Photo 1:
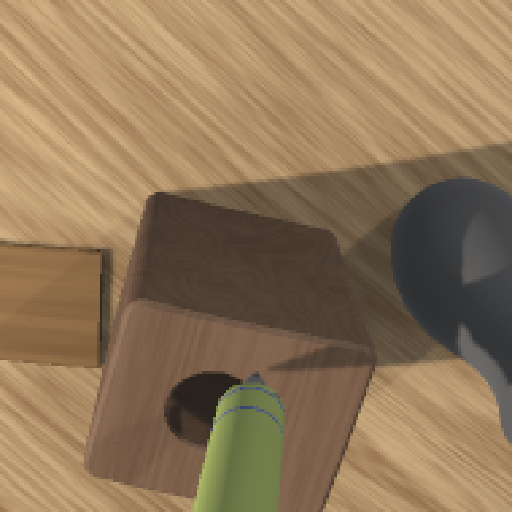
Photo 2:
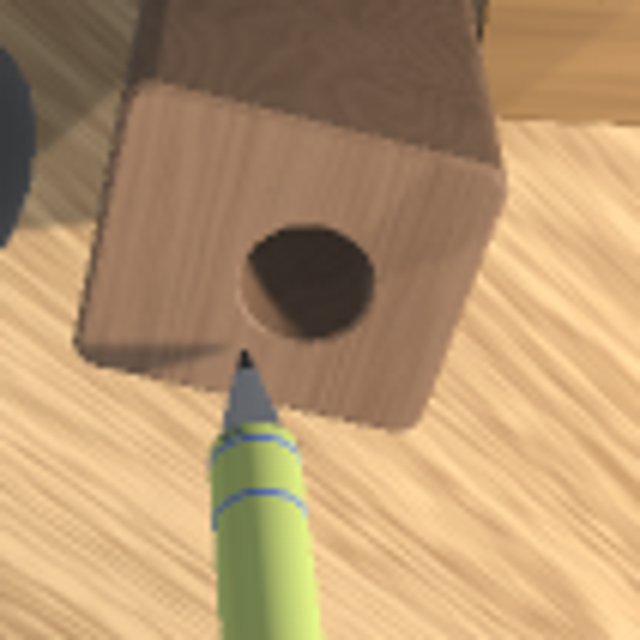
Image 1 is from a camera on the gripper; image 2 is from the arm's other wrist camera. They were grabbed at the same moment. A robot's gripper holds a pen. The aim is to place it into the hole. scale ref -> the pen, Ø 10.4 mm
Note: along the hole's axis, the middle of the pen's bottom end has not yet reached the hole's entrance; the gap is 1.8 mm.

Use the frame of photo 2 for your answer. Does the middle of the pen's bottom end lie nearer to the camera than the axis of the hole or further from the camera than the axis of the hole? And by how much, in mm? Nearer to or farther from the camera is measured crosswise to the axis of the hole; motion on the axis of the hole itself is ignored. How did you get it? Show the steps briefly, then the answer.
Photo 2: leading end at (244, 353), hole at (305, 286)
Photo 1: leading end at (256, 375), hole at (212, 411)
Let g be the gap along the axis, d the offset away from photo 2's camera, and s the offset to the right in photo 2
s ≈ -7.0 mm
In photo 2 it looks 7.8 mm out along the axis: 0.51 g + 0.86 d + 0.03 s = 7.8
In photo 1 it looks -6.2 mm out along the axis: 0.49 g - 0.87 d - 0.02 s = -6.2
Solving: g = 1.8 mm, d = 8.3 mm
Final answer: Further, 8.3 mm

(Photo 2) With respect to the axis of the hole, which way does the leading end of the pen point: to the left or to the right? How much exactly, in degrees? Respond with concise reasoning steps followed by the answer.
Leading end at (244, 353)
30 mm back along its center line: (261, 535)
If it were straight, that would be at (236, 509)
The difference has a component of 25.2 px to the right
At about 9.39 px/mm, that's 25.2 / 9.39 = 2.7 mm
Its tail end leans asin(2.7 / 30) = 5° that way, so its leading end points to the left
Final answer: Left, 5 degrees

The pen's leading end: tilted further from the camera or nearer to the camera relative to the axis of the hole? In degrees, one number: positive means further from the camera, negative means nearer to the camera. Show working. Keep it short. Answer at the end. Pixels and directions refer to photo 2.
If it were straight, the pen would be seen about 33° from end-on
It's seen about 41° from end-on
Its tail end leans 41 - 33 = 8° further from the camera, so its leading end points nearer to the camera
Final answer: -8

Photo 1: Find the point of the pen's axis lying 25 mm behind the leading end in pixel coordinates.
(248, 430)

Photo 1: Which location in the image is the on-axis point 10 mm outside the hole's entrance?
(212, 439)

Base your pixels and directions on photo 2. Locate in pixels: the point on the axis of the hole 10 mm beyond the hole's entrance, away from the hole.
(305, 332)

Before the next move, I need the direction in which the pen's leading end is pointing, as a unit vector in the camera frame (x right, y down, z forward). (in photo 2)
[-0.09, -0.74, 0.66]

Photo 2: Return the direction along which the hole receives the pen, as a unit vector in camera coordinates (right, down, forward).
[0.00, -0.65, 0.76]

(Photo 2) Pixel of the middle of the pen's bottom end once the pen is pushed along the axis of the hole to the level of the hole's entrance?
(244, 345)

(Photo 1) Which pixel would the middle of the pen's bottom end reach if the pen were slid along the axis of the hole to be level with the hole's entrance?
(255, 370)

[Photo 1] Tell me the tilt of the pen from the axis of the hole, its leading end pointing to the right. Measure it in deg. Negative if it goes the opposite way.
5

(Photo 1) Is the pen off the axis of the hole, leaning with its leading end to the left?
No
